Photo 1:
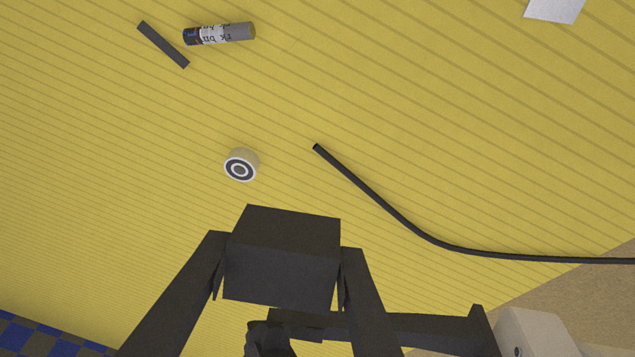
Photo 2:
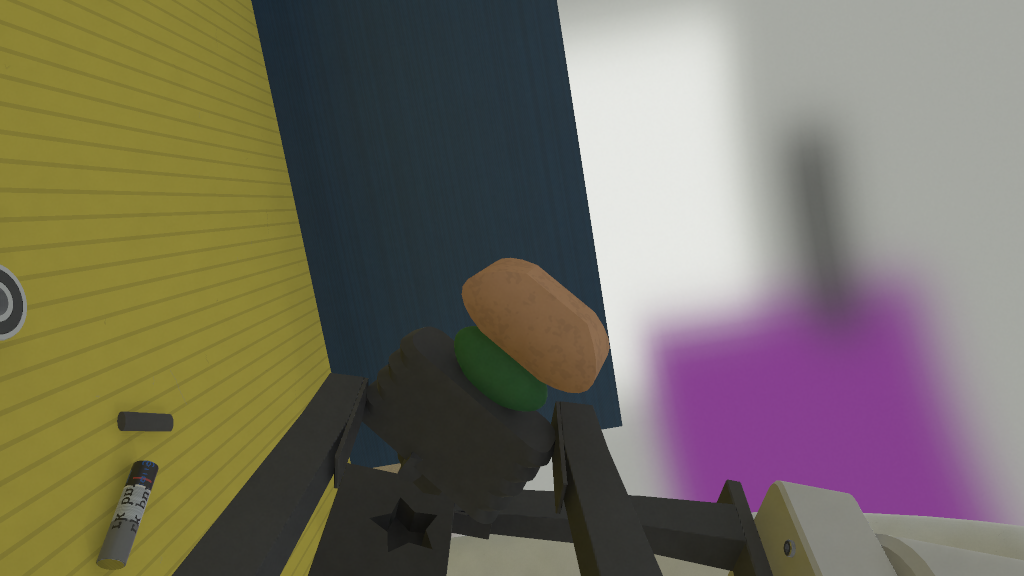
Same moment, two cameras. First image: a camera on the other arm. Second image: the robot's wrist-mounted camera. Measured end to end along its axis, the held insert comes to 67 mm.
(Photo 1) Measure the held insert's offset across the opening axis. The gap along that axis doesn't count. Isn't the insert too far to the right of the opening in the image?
Yes

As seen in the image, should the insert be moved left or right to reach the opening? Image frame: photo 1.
Left

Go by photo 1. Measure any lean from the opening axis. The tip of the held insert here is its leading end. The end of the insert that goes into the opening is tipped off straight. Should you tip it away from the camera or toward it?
toward

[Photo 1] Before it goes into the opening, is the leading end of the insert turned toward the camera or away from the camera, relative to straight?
away

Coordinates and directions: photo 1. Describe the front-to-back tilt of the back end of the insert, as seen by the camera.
Leaning toward the camera

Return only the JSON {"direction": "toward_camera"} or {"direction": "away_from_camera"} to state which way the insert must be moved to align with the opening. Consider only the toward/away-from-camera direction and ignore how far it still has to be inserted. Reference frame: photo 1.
{"direction": "toward_camera"}

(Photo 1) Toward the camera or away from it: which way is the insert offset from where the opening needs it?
Away

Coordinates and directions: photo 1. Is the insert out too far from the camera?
Yes
